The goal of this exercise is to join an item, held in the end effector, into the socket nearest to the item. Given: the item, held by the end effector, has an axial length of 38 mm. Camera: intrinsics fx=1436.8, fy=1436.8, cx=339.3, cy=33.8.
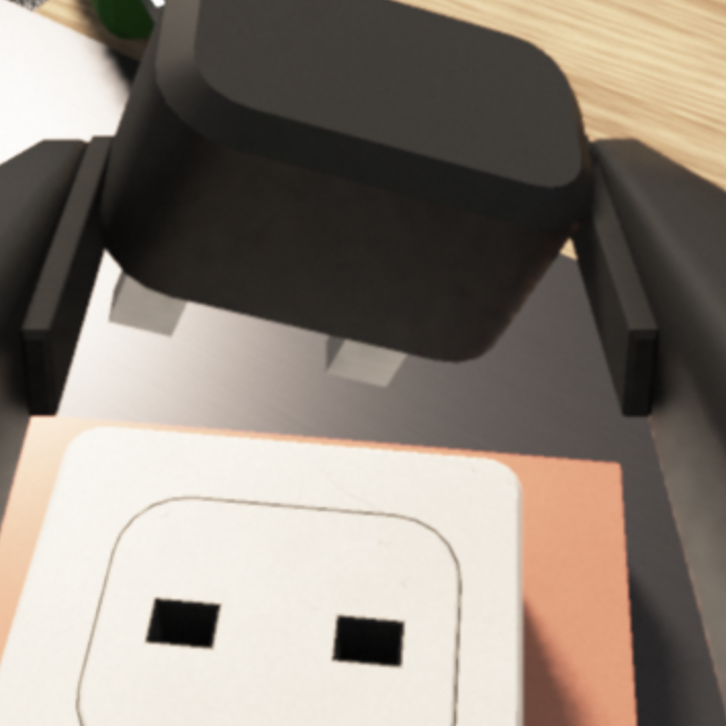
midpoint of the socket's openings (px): (275,631)
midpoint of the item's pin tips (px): (249,341)
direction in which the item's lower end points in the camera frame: [-0.35, 0.72, 0.61]
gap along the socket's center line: 49 mm
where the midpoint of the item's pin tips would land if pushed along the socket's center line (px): (265,615)
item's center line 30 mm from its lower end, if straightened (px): (235,108)
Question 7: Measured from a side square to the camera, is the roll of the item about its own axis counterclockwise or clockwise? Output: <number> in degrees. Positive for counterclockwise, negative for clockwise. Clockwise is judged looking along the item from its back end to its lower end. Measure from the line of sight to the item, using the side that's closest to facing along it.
19
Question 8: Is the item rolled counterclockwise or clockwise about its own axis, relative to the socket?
counterclockwise
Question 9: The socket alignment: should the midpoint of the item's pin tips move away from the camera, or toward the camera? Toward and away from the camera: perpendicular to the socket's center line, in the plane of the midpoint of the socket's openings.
toward
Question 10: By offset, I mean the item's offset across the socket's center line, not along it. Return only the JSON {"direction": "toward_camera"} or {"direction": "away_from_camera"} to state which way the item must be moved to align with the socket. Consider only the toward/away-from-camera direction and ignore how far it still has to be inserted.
{"direction": "toward_camera"}
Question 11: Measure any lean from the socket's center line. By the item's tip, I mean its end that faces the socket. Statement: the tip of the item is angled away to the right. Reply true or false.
false
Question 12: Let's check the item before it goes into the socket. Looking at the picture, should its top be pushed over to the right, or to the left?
Left
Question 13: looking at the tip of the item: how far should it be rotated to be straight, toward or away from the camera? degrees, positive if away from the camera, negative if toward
-5°
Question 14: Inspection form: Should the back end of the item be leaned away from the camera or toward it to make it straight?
The back end should be leaned 5° away from the camera.
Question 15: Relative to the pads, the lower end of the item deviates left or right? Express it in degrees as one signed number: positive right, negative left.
-20
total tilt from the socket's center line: 20 degrees
